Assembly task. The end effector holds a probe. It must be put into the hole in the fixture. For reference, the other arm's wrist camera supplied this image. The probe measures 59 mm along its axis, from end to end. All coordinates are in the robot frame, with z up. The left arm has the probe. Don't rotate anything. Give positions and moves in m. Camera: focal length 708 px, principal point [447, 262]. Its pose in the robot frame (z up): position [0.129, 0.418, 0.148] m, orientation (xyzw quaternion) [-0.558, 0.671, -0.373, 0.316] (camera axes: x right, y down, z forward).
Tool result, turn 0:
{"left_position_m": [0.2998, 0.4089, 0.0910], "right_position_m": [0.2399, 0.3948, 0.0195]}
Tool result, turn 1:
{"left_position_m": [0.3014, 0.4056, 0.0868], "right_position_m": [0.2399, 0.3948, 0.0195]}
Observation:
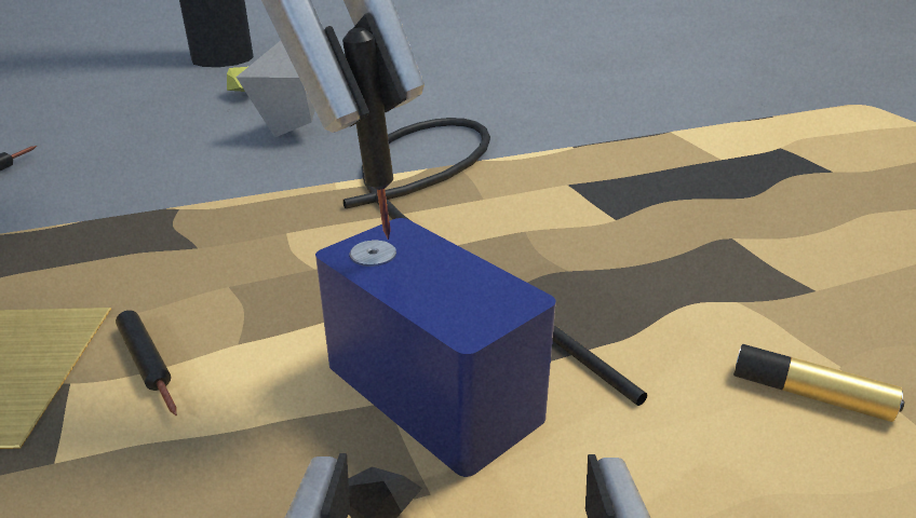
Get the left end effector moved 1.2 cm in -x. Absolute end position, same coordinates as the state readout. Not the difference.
[0.2894, 0.4056, 0.0868]

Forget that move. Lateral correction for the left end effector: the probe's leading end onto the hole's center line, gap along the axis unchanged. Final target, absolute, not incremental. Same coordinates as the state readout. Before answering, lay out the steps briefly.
Now at [0.3014, 0.4056, 0.0868]
Move by [0.0034, 0.0044, 0.0000]
x: 0.3014 + 0.0034 = 0.3048
y: 0.4056 + 0.0044 = 0.4100
z: 0.0868 + 0.0000 = 0.0868
=> [0.3048, 0.4100, 0.0868]
